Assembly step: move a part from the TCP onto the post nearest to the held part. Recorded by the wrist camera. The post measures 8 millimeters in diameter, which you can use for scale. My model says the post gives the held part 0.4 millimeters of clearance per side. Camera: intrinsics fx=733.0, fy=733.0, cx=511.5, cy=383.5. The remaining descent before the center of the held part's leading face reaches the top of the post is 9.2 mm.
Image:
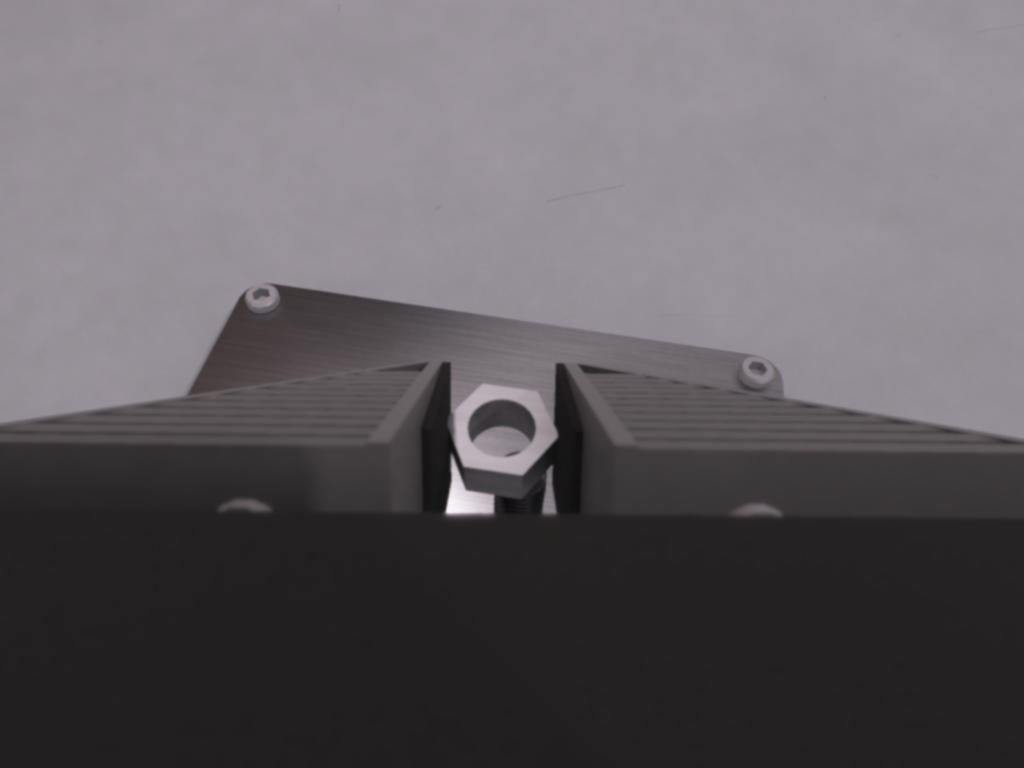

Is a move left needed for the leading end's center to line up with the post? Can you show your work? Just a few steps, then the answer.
Leading end at (501, 454), post at (521, 472)
Gap along the axis ≈ 9.2 mm
Pushed straight on, it lands at (500, 486)
Its miss has a component of 20.0 px left
Scale that way ≈ 6.8 px/mm
Offset = 20.0 / 6.8 = 2.9 mm
Final answer: no
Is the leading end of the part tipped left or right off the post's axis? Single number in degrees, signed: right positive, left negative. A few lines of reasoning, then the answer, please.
Leading end at (501, 454)
10 mm back along its center line: (501, 413)
If it were straight, that would be at (503, 412)
The difference has a component of 1.9 px left
At about 8.0 px/mm, that's 1.9 / 8.0 = 0.2 mm
Its tail end leans asin(0.2 / 10) = 1° that way, so its leading end points right
Final answer: 1
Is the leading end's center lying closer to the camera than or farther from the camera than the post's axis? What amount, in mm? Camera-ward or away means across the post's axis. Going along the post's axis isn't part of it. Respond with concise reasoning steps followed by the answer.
Leading end at (501, 454), post at (521, 472)
Gap along the axis ≈ 9.2 mm
Pushed straight on, it lands at (500, 486)
Its miss has a component of 15.6 px closer to the camera
Scale that way ≈ 5.97 px/mm
Offset = 15.6 / 5.97 = 2.6 mm
Final answer: 2.6 mm closer
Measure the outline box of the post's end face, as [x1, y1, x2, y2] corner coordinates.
[495, 450, 547, 495]
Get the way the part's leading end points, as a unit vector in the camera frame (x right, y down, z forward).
[-0.01, 0.58, 0.81]
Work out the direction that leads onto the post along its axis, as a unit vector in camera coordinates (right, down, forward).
[-0.04, 0.60, 0.80]
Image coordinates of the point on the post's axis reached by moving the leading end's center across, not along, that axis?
(524, 439)
